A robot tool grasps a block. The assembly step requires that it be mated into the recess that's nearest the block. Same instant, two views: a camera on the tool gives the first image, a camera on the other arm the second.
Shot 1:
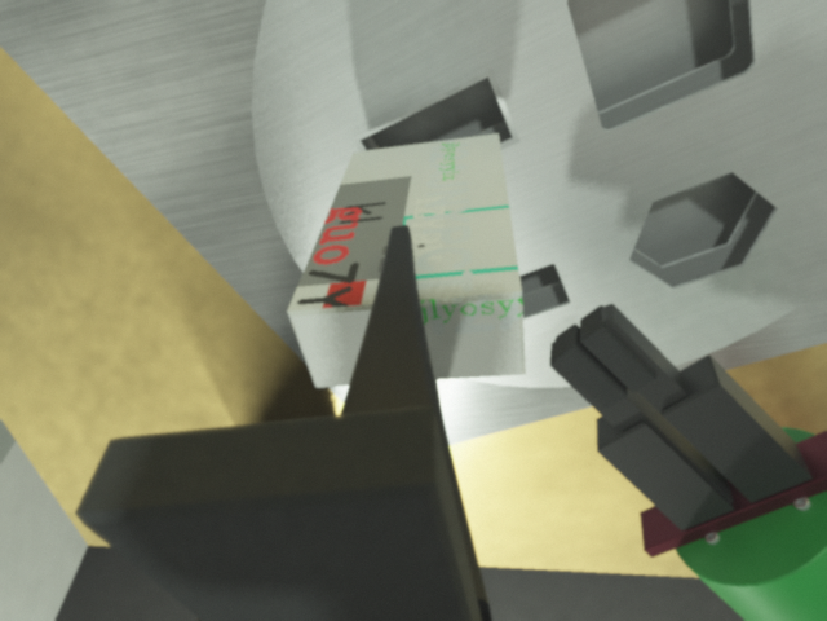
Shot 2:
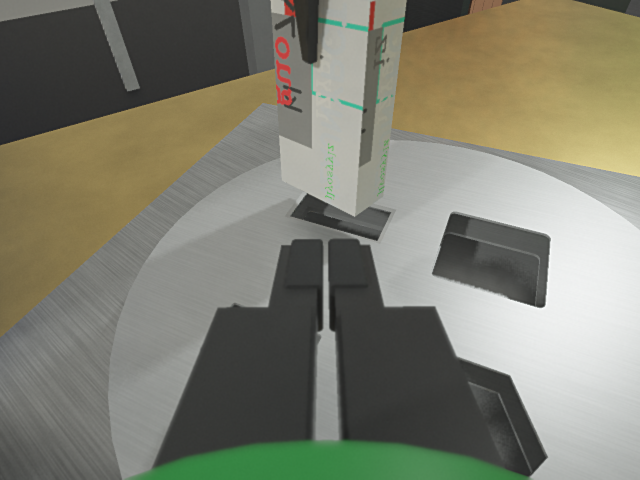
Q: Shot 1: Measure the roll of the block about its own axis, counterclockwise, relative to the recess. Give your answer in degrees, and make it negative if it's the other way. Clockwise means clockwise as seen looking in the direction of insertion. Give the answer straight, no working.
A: -18

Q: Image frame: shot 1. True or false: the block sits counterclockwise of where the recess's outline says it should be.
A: False.

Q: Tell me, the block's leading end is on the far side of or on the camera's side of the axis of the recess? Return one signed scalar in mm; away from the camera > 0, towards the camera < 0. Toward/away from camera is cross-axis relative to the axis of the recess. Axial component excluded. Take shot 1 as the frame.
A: 4.1

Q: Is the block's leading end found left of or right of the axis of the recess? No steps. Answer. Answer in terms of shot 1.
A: Left

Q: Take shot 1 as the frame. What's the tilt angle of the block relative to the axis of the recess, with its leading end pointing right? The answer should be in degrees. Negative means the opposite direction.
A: 3

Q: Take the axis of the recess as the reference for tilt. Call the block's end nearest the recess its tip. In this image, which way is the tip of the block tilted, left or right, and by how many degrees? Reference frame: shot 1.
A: Right, 3 degrees

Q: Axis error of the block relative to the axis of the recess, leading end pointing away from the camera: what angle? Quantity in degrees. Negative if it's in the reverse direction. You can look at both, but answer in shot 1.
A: 5

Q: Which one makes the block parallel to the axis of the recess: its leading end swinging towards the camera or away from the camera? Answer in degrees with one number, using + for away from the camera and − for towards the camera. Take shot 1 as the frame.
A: -5
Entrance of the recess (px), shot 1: [436, 140]
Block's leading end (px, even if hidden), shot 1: [429, 174]
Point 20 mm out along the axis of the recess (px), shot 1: [437, 168]
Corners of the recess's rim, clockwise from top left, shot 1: [359, 141], [488, 77], [513, 139], [391, 193]
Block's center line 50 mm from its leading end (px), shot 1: [420, 253]
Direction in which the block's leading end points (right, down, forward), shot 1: [0.07, -0.61, 0.79]
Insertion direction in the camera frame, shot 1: [0.01, -0.68, 0.73]
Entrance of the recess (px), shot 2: [340, 213]
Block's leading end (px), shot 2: [331, 189]
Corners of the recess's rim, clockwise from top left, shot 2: [308, 189], [391, 211], [377, 240], [289, 215]
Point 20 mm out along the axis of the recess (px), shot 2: [341, 182]
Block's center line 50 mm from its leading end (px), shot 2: [333, 88]
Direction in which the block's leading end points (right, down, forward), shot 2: [0.00, 0.78, 0.63]
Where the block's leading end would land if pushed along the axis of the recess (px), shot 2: [331, 214]
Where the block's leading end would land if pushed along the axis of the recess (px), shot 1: [428, 151]

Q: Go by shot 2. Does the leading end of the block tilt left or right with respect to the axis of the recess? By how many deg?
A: Left, 1 deg

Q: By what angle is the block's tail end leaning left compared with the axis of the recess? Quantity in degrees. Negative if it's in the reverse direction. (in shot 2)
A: -1
